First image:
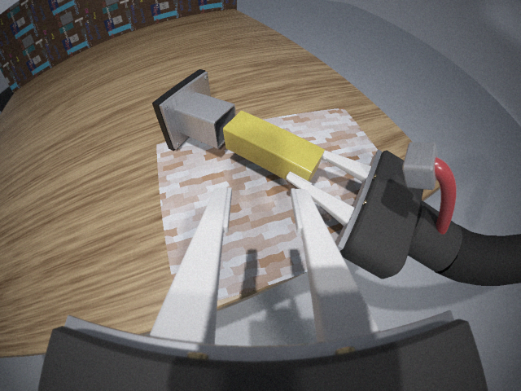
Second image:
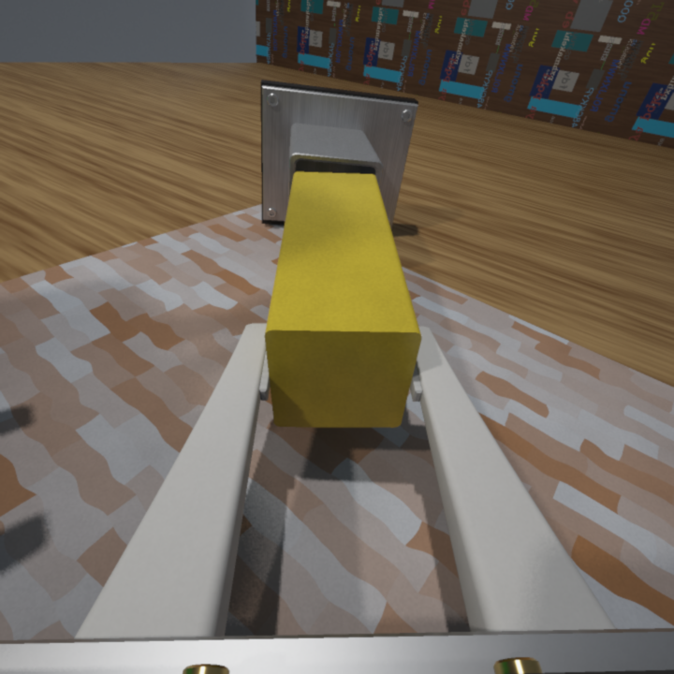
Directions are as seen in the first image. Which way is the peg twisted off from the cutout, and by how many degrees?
Counterclockwise, 4°
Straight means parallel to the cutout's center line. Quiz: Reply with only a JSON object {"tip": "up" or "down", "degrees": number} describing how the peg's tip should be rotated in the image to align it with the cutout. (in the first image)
{"tip": "down", "degrees": 3}
